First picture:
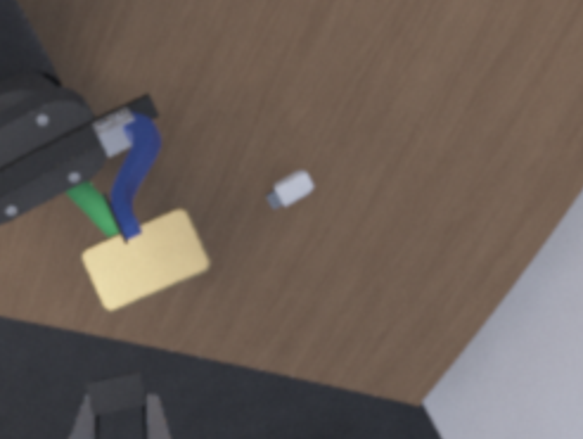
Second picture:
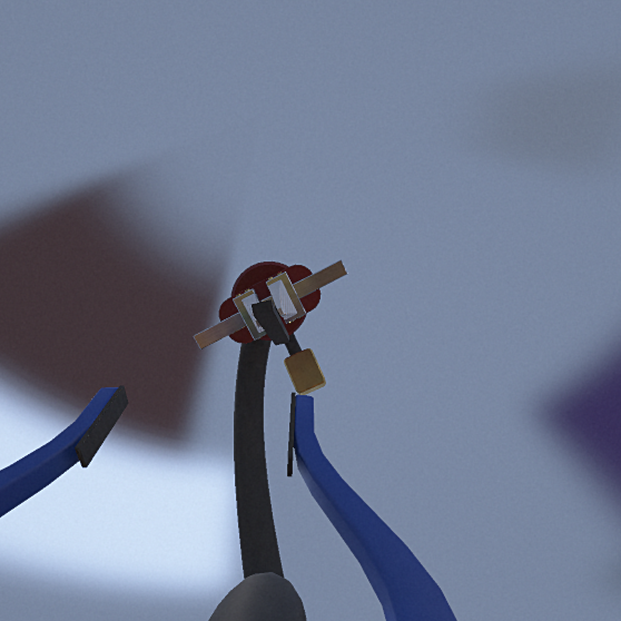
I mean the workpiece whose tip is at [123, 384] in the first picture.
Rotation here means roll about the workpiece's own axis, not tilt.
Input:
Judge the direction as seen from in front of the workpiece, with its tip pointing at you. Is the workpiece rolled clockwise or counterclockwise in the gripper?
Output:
Clockwise
